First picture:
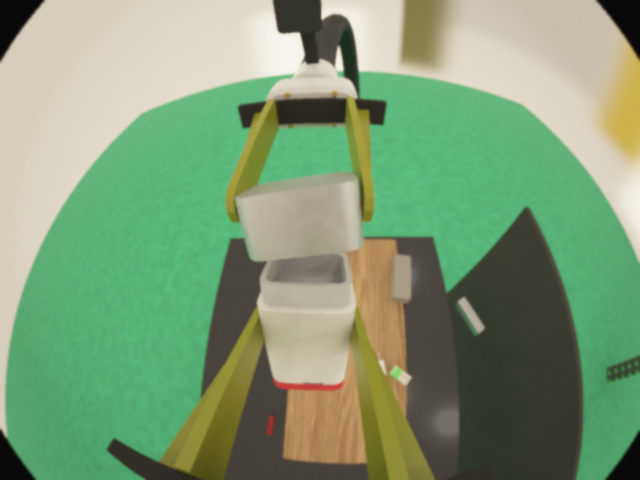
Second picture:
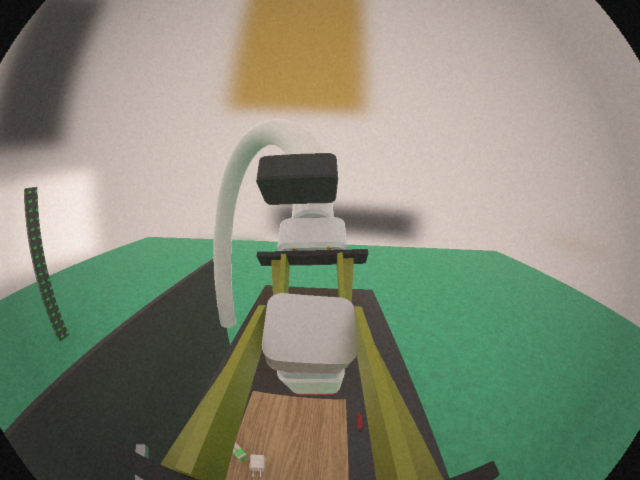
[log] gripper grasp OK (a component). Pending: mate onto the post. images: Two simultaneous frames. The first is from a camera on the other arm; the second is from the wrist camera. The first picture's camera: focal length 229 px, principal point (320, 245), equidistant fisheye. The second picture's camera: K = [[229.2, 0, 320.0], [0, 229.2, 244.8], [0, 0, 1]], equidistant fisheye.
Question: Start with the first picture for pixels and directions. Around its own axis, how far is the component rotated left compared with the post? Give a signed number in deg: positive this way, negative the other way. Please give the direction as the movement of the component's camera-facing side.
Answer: 1

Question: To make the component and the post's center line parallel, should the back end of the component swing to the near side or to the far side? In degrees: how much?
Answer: 2° to the near side

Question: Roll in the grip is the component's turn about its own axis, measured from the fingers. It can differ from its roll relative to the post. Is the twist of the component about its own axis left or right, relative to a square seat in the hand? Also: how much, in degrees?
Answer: 0°

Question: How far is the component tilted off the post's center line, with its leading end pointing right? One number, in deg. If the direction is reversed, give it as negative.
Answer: 9

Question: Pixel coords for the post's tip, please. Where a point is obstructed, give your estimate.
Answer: (307, 266)

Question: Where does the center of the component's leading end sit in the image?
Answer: (307, 238)

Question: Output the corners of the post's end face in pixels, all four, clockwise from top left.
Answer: (271, 250), (346, 252), (353, 286), (257, 283)

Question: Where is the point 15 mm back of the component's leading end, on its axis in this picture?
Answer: (302, 207)

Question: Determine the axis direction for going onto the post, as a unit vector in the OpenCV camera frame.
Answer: [-0.02, 0.91, 0.42]

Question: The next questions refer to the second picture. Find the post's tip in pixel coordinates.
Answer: (309, 352)

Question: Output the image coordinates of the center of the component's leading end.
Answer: (307, 342)

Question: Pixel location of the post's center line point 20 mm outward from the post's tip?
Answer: (307, 342)

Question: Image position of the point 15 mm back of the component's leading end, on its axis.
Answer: (309, 334)

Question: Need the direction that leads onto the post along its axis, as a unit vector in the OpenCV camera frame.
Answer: [0.03, 0.70, 0.72]

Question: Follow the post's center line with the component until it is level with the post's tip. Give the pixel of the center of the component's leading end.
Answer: (309, 350)

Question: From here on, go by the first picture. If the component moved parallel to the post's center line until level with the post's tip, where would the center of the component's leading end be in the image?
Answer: (307, 268)
